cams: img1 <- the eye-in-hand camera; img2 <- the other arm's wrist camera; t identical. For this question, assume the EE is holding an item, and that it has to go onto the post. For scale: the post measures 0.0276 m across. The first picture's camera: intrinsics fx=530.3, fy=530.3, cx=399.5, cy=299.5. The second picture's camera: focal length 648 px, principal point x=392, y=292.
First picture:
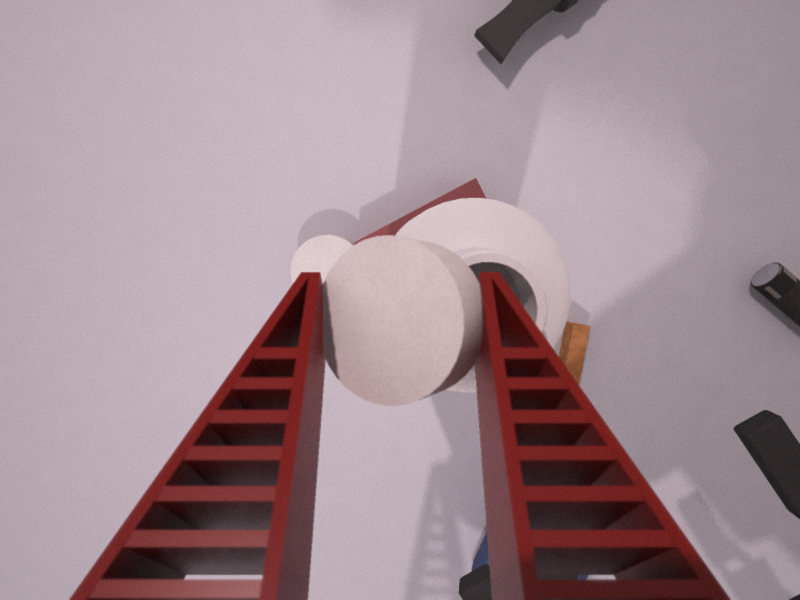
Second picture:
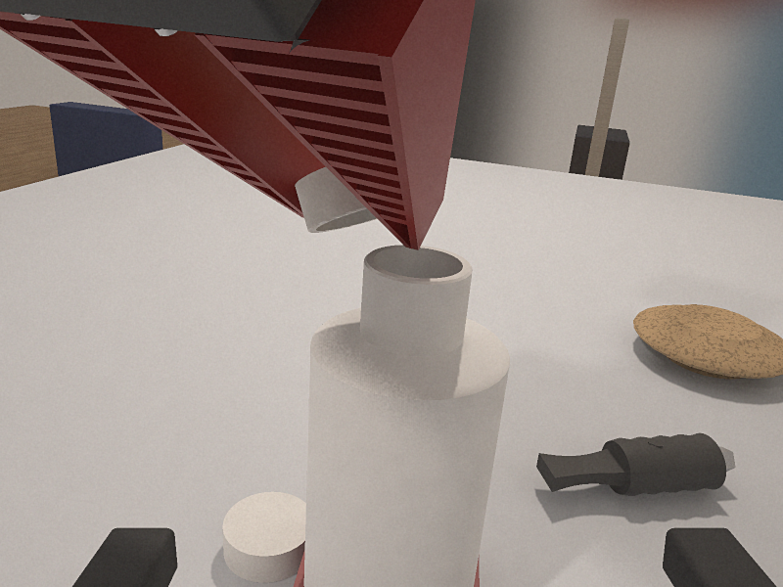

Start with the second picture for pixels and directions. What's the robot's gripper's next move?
Swing the item's rear end 20.5° to the right and 22.1° nearer to the camera, pivoting on its leading end. Move the item 13.9 mm to the right and 9.1 mm nearer to the camera. Then slide it straight on.
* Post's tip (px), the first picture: x=487, y=312
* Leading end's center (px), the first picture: x=414, y=317
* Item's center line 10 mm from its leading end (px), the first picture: x=390, y=320
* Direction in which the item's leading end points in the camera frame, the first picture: [0.49, -0.01, 0.87]
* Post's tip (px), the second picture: x=418, y=261
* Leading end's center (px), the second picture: x=367, y=215
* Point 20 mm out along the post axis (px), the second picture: x=425, y=184
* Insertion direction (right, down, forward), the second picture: [-0.07, 0.92, 0.39]
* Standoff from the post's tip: 8.5 mm
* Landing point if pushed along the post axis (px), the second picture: x=366, y=246
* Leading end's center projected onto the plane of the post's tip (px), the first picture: x=413, y=311
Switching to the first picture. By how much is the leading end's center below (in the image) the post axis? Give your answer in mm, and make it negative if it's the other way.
-0.1
